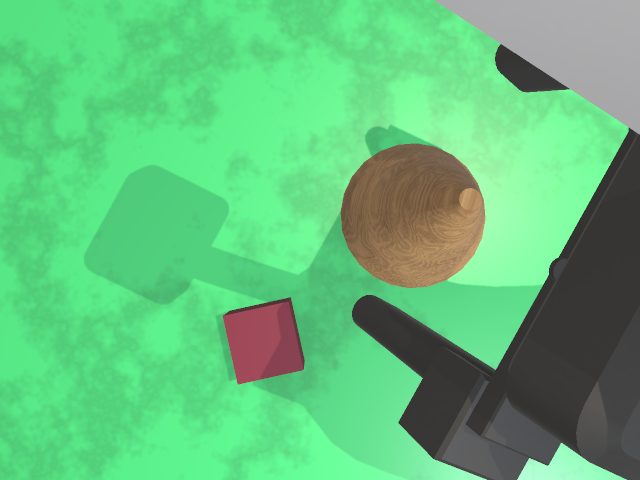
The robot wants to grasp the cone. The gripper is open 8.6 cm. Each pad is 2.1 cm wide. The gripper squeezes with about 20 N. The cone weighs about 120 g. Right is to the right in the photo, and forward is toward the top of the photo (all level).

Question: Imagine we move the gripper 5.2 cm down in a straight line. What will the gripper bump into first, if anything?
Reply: Nothing
